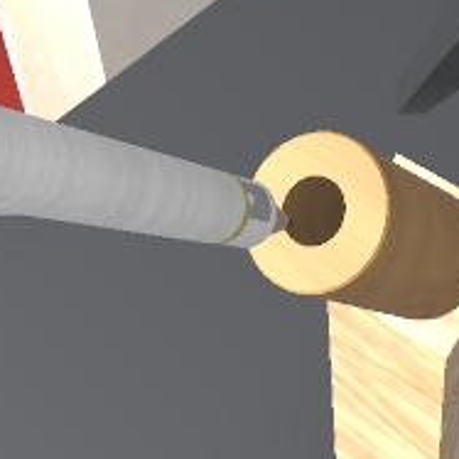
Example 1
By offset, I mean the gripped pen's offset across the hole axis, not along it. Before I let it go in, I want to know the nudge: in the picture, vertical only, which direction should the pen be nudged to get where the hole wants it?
Up

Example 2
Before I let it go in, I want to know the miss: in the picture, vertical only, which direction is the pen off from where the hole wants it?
Down

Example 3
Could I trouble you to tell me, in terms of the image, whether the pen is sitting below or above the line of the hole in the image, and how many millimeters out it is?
Below, 2.8 mm

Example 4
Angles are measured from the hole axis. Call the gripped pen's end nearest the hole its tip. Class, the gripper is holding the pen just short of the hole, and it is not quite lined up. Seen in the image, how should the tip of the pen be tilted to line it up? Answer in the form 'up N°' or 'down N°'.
down 3°

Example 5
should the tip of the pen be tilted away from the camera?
no

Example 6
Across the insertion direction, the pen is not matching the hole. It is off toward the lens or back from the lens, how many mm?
Back from the lens, 0.9 mm.
